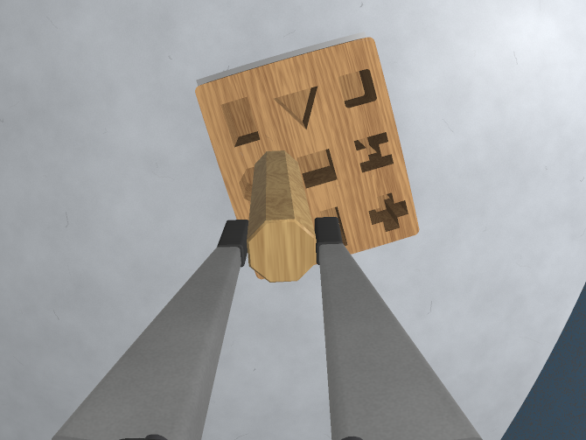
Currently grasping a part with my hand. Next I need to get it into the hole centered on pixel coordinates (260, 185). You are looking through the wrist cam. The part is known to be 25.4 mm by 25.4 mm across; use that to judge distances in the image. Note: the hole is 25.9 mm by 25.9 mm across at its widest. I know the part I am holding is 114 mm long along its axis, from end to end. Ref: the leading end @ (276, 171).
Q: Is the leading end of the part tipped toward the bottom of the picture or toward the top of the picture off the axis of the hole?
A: Up
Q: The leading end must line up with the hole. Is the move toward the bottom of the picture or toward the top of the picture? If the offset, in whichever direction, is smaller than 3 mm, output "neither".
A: Down
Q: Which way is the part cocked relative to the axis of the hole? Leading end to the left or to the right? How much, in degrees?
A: 0°
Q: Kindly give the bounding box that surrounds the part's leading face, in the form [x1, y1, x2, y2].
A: [256, 151, 296, 191]
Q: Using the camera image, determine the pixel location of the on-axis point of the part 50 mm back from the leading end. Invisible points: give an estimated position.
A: (278, 198)
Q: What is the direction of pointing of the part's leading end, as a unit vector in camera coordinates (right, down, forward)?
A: [-0.06, -0.30, 0.95]
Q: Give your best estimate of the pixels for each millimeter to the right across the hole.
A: 1.5
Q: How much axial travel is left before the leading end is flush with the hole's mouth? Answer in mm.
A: Can't tell exactly from nearly end-on: roughly 17 to 49 mm. A look from the side would settle it.
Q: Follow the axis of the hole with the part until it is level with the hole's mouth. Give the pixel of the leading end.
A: (276, 162)
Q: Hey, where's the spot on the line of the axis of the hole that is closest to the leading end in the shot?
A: (259, 196)
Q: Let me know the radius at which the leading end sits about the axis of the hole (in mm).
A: 18 mm
